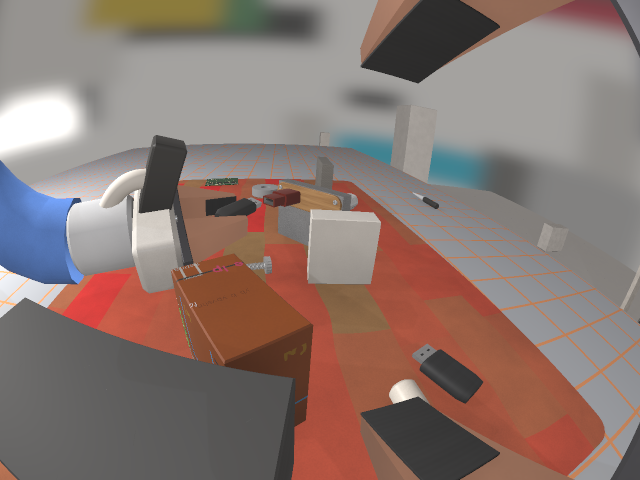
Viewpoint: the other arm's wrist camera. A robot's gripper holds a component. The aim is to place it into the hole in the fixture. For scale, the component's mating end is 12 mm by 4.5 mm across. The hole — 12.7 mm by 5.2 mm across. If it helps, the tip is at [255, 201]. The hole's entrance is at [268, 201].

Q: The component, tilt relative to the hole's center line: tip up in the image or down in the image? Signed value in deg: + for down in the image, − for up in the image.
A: -7

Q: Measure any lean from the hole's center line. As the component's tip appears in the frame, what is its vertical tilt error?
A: Tip tilted up

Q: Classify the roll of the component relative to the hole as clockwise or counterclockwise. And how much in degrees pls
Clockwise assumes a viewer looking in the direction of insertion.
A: Hard to tell from this view: somewhere between 29° clockwise and 0°. I'd look again from closer, or from another side.

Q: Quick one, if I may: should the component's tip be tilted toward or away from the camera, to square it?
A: Toward

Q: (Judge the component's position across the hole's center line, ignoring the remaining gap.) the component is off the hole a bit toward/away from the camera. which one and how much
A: away, 3.5 mm

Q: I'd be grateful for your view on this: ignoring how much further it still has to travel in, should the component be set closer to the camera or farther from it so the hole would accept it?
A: closer
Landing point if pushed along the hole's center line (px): [265, 199]
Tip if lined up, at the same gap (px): [258, 203]
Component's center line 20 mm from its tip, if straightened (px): [237, 206]
